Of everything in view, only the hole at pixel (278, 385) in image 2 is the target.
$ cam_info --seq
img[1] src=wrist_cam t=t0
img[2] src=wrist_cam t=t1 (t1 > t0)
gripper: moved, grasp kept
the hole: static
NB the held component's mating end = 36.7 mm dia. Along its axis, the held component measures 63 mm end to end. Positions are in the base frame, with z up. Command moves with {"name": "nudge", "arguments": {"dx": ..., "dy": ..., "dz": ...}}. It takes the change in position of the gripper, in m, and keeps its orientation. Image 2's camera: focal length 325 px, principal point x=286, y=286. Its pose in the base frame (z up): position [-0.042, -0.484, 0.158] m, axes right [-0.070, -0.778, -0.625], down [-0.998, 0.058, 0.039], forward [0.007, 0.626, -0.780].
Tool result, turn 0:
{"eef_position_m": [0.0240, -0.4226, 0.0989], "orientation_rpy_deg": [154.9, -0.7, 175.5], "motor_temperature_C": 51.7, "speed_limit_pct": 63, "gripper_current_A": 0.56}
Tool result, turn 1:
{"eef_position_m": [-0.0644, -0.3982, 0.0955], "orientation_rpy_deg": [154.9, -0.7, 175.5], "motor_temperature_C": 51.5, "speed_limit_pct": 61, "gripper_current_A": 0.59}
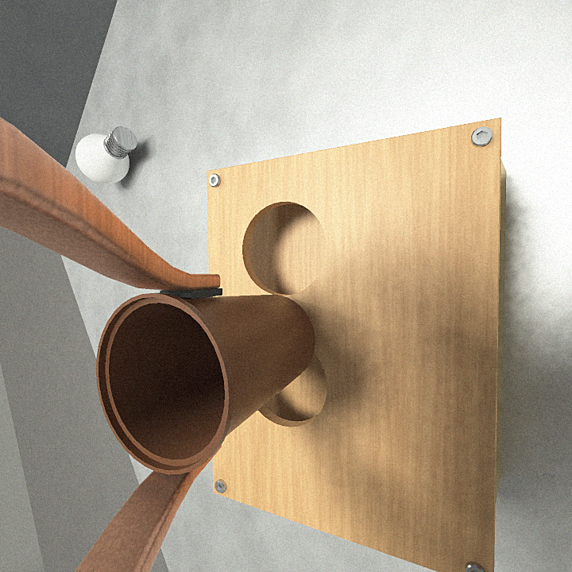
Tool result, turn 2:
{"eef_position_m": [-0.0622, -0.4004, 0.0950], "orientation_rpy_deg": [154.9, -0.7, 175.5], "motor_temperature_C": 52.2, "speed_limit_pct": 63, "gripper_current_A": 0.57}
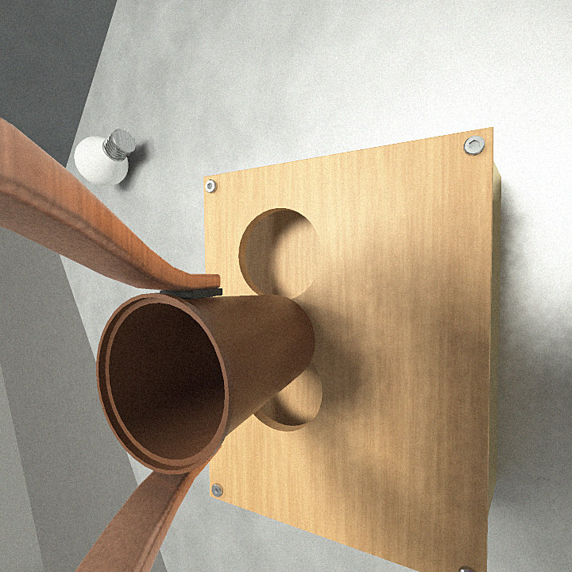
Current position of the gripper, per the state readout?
[-0.0622, -0.4004, 0.0950]

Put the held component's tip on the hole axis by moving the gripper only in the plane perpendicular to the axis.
{"name": "nudge", "arguments": {"dx": -0.0211, "dy": 0.0011, "dz": -0.0001}}
